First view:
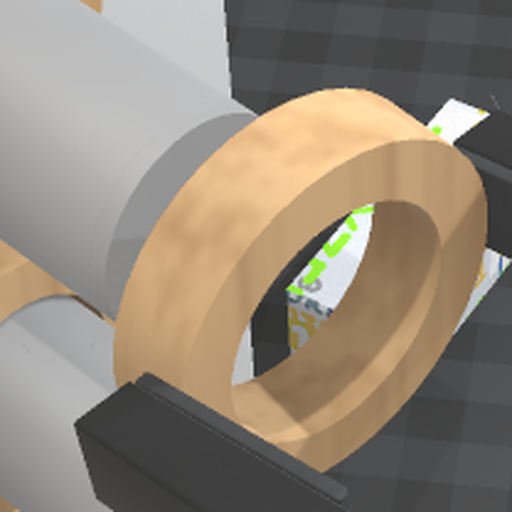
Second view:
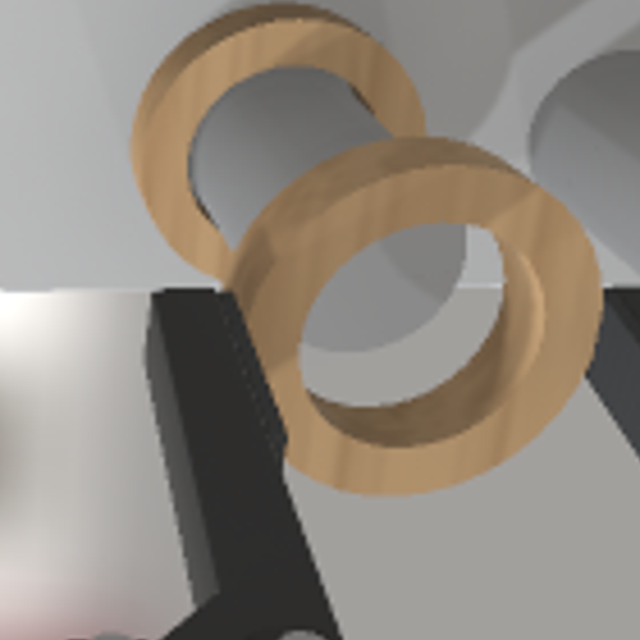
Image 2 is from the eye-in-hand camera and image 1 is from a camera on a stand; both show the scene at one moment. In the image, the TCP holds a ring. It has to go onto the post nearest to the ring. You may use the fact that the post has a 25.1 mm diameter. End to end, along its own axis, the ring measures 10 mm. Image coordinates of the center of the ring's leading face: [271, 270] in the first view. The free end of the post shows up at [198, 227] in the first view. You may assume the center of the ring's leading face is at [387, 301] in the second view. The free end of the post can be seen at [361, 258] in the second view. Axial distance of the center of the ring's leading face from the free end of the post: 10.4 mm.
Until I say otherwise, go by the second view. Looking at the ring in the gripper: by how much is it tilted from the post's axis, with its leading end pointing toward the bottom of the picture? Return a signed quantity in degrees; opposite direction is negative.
0

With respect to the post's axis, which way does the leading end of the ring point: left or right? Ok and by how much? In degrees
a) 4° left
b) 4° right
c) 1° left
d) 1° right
a

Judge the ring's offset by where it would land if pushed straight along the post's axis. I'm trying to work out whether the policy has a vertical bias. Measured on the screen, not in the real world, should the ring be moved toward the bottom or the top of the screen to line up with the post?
Top

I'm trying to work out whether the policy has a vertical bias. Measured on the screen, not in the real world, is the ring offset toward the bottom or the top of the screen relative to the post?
Bottom
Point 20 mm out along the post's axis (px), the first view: [342, 326]
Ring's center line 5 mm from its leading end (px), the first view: [305, 297]
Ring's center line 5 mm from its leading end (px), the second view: [404, 320]
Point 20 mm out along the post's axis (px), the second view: [416, 330]
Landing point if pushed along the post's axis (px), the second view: [360, 266]
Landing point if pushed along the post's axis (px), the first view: [197, 220]
